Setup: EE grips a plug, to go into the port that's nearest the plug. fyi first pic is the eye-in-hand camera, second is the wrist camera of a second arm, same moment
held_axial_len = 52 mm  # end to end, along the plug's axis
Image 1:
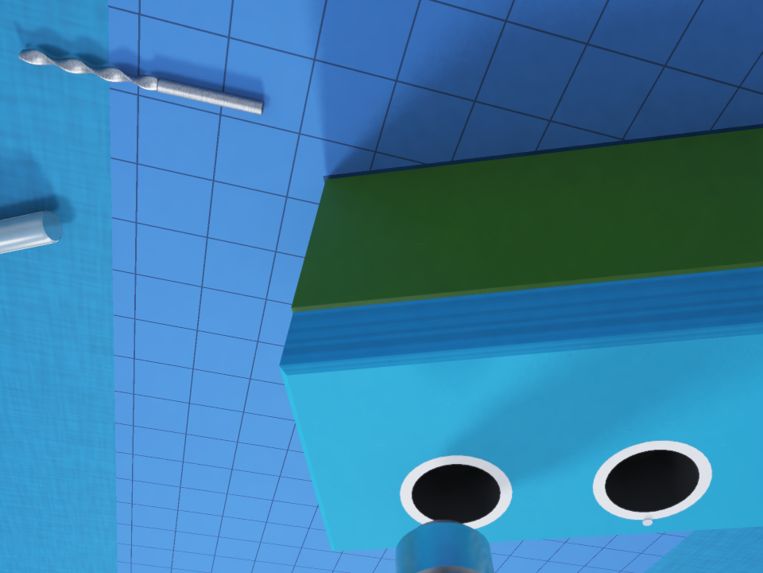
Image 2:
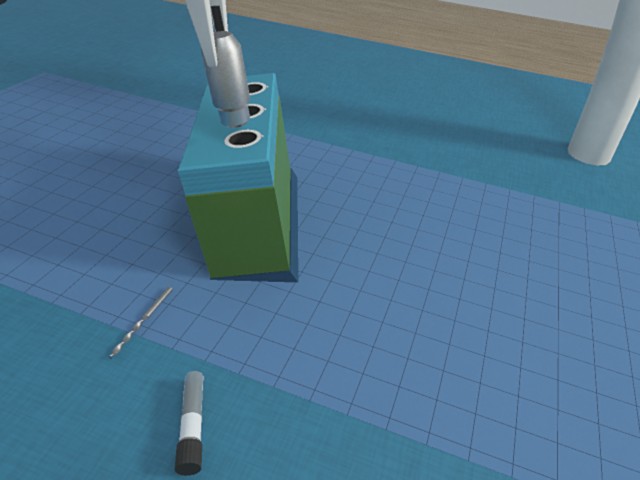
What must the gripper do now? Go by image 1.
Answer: Shift the plug 3.4 mm right and 1.5 mm to the far side. Then slide it straight in.
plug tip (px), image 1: (441,540)
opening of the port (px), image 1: (455,494)
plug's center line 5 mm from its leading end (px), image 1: (443,564)
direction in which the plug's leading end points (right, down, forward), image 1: [0.00, -0.53, 0.85]
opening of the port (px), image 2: (242,138)
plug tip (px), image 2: (236,123)
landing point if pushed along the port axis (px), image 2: (239,141)
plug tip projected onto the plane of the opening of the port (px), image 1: (439,490)
